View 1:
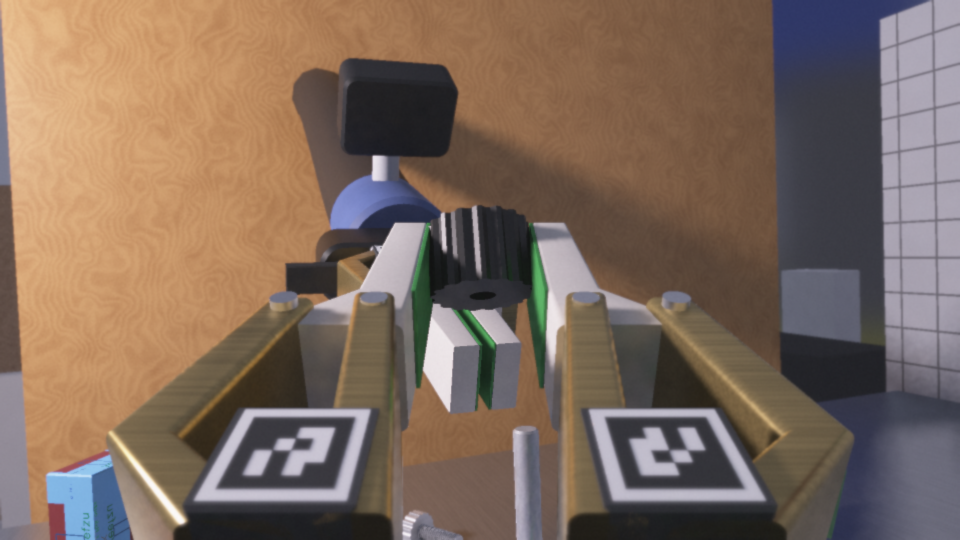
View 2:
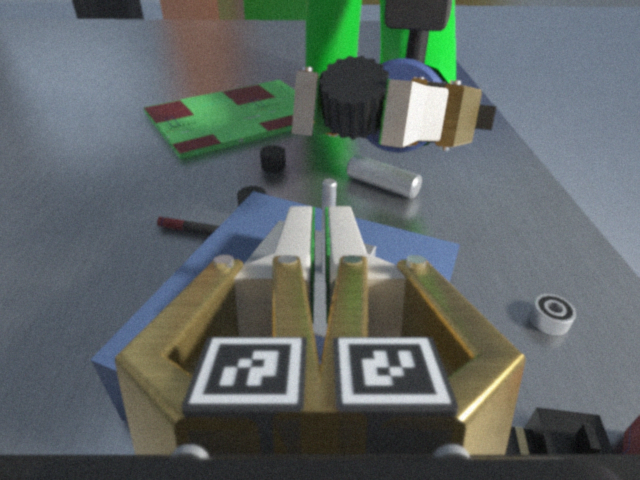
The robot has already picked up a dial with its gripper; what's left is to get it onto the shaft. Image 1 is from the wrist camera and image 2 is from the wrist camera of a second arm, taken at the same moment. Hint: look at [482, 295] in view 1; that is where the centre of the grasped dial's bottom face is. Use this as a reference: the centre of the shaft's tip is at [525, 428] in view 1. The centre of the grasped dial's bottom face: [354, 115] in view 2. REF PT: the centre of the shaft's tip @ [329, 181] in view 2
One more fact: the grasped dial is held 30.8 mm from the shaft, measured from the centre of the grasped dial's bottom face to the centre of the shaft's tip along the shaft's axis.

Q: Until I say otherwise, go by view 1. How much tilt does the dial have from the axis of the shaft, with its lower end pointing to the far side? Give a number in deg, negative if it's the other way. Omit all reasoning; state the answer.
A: -22
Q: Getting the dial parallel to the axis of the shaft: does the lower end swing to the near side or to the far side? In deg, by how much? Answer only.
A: far side, 22 deg
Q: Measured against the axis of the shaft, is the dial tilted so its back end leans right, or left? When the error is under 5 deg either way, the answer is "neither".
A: neither
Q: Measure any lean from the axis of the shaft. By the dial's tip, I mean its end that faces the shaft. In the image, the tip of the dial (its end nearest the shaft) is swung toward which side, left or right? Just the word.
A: right
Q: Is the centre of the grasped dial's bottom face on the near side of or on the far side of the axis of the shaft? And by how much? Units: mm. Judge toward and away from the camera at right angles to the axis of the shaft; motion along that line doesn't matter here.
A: near side, 0.3 mm
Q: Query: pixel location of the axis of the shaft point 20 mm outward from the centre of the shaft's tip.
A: [522, 341]
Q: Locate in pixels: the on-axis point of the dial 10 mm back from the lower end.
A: [479, 254]
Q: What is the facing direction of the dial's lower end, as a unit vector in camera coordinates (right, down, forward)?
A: [0.07, 0.94, -0.34]
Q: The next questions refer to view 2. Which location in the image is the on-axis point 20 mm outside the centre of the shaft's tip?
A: [331, 138]
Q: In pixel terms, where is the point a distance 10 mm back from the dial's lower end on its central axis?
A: [354, 94]
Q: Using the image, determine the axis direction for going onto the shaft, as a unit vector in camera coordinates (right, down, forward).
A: [-0.02, 0.77, 0.64]
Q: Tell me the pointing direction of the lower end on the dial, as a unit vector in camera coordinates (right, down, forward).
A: [0.06, 0.49, 0.87]
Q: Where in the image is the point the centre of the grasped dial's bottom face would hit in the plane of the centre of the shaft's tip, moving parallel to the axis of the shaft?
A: [349, 185]
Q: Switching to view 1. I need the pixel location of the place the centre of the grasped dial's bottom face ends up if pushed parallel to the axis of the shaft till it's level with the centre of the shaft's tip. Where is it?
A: [487, 430]
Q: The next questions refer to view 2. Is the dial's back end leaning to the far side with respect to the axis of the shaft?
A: no
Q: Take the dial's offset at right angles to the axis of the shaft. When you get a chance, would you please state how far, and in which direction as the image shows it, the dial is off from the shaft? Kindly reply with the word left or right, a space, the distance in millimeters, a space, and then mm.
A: right 8.4 mm
